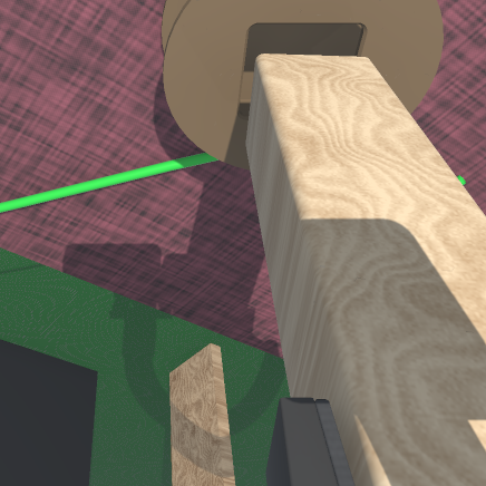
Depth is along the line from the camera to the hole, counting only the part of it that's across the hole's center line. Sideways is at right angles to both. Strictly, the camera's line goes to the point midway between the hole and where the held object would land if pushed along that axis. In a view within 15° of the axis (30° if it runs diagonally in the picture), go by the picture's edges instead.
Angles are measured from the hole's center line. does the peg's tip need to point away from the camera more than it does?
no

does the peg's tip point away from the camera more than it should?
yes

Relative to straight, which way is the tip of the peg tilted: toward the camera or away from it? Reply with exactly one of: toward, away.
away

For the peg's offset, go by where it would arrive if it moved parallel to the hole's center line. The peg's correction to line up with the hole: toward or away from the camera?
Toward
